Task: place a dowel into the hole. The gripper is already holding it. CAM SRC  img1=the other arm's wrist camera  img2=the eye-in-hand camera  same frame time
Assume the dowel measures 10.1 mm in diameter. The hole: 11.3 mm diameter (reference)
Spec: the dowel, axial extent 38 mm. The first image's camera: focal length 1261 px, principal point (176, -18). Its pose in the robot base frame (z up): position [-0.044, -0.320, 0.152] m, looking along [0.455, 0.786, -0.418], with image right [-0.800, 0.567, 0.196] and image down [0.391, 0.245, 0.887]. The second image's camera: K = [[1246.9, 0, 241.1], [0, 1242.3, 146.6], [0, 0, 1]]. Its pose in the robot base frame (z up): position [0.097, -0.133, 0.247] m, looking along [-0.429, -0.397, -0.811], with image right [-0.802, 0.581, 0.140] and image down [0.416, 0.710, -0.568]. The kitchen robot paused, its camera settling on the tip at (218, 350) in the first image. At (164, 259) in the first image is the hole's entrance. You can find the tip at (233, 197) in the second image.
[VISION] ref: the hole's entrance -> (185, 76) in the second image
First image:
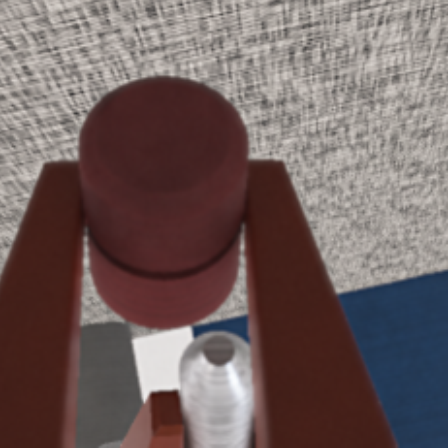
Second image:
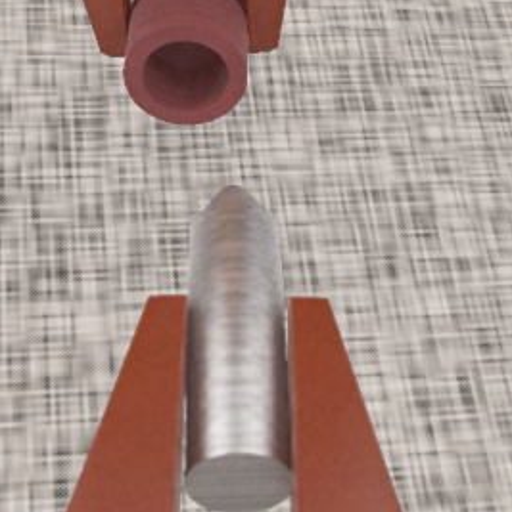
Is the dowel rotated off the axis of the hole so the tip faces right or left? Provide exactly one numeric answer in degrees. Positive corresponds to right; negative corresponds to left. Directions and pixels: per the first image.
-1
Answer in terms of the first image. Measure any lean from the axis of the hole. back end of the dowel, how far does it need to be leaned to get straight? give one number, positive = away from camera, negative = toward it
-2°
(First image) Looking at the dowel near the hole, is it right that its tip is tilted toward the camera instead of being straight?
Yes
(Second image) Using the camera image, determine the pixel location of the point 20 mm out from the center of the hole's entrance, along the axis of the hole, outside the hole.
(177, 178)
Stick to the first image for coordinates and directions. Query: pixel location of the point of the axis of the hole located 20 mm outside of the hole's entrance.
(164, 340)
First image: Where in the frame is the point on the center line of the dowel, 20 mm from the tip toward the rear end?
(218, 409)
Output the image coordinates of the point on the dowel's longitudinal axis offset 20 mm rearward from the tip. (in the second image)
(236, 333)
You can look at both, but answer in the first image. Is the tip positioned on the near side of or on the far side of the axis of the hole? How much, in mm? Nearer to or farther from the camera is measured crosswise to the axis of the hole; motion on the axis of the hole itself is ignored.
0.5 mm to the far side
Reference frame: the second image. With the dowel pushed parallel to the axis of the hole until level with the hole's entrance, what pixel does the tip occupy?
(236, 76)
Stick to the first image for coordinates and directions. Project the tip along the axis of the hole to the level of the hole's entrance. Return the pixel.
(225, 257)
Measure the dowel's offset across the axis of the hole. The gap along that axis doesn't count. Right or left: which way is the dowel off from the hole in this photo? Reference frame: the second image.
It's off to the right.
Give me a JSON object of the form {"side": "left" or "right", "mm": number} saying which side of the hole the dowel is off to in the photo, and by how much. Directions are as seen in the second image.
{"side": "right", "mm": 6.5}
